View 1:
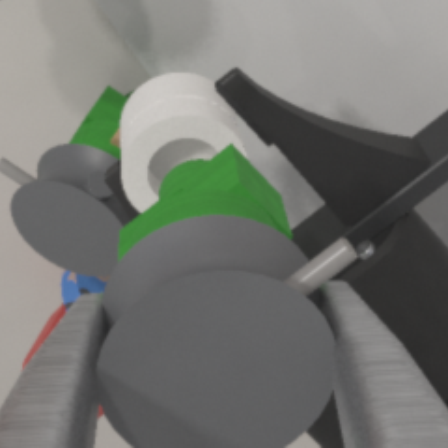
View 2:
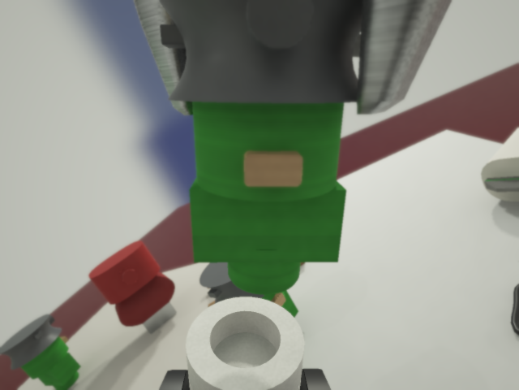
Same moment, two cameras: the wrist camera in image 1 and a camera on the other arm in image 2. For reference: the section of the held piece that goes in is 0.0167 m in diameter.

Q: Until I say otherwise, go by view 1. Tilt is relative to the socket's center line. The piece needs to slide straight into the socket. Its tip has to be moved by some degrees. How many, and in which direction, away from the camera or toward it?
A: 2 degrees, toward the camera.
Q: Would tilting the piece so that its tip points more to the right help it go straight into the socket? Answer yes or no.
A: no
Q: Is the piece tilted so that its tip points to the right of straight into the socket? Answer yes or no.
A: yes
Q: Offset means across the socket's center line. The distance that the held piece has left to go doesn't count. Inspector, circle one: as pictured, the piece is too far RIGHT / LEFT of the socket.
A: Right
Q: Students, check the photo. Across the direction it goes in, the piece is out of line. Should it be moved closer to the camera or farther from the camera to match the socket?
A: Farther
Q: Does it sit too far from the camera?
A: No.
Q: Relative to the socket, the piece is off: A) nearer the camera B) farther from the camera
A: A
